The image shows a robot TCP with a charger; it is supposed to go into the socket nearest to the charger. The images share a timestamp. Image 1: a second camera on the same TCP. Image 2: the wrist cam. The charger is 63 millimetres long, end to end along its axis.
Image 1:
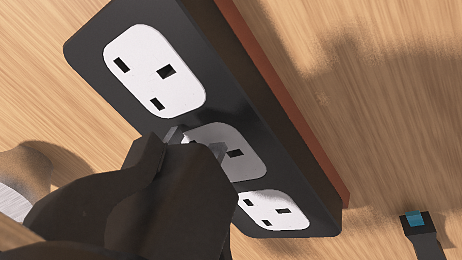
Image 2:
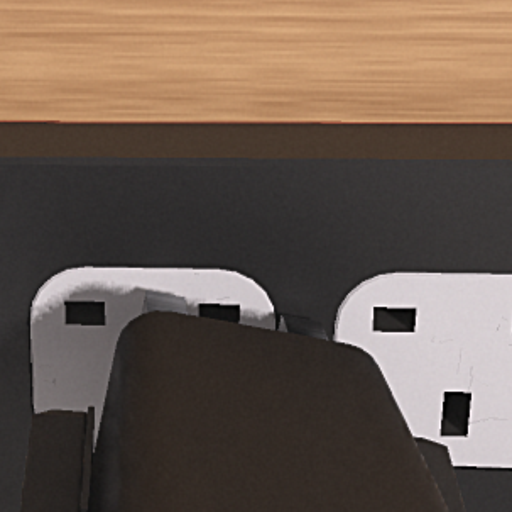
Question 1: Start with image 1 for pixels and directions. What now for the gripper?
Roll the charger 11 degrees counterclockwise, as seen from its rear end. Shift the charger 9.6 mm right and 5.3 mm away from the camera. Then slide it straight in.
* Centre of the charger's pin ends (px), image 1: (205, 146)
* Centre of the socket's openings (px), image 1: (222, 156)
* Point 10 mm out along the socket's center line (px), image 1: (216, 172)
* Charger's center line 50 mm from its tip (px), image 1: (155, 245)
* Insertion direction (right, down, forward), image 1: [0.29, -0.69, 0.67]
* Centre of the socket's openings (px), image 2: (151, 365)
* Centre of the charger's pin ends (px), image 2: (217, 366)
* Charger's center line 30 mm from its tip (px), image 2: (241, 491)
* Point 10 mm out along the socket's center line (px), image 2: (151, 400)
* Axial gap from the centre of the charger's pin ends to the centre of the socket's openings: 2.5 mm
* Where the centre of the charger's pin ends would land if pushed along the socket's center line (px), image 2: (216, 358)
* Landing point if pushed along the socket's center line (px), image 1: (207, 142)
